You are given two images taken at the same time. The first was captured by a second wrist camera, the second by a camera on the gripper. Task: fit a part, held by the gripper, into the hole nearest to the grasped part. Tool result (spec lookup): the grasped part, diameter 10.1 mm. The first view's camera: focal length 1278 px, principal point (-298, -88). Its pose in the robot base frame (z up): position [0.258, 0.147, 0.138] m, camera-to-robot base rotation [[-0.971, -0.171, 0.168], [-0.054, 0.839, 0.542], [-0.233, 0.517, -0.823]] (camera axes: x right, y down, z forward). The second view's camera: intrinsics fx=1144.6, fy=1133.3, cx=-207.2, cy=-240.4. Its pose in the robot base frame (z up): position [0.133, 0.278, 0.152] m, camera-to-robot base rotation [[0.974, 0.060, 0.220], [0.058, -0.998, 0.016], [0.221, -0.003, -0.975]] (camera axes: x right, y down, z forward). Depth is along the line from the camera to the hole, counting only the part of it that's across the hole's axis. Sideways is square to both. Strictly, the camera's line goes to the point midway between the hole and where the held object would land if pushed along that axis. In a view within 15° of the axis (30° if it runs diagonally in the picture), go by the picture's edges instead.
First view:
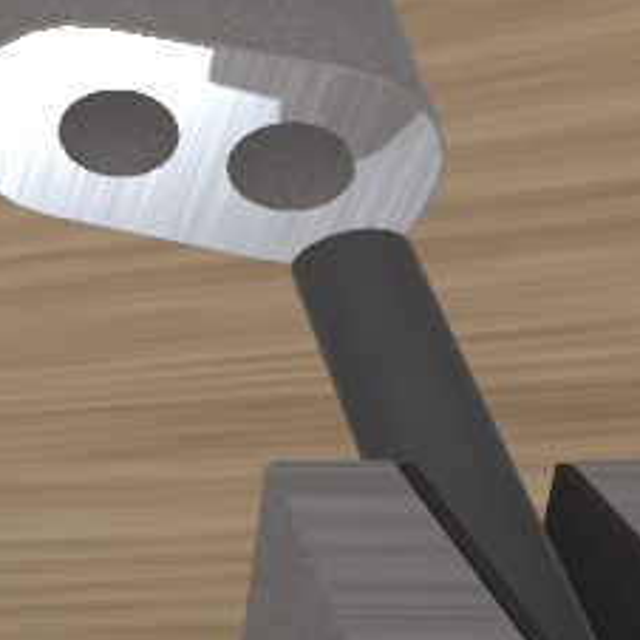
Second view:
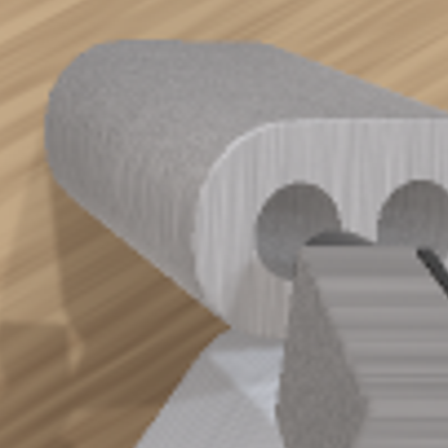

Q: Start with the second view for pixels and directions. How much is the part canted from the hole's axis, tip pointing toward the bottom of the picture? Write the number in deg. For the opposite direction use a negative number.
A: 2
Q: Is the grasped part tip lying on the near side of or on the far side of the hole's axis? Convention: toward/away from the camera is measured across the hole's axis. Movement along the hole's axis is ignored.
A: near side
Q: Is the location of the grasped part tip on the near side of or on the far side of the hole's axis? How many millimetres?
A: 2.7 mm to the near side
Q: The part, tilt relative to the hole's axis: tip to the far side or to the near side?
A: far side
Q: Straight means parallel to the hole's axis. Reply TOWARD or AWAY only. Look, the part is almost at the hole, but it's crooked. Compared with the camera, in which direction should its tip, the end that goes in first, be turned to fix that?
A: TOWARD
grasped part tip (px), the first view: (351, 261)
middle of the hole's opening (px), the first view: (290, 167)
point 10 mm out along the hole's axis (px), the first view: (306, 245)
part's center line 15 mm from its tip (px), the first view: (422, 430)
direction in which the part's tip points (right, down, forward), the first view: [0.00, -0.68, 0.74]
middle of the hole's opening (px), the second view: (298, 231)
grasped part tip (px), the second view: (341, 281)
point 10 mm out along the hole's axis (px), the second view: (360, 269)
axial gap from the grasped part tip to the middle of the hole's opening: 11.4 mm
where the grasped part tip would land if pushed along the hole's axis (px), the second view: (271, 236)
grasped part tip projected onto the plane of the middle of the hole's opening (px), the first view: (328, 171)
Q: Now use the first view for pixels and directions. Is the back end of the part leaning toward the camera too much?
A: No
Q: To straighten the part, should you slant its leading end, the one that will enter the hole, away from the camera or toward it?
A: away
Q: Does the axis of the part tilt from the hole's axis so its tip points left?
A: yes
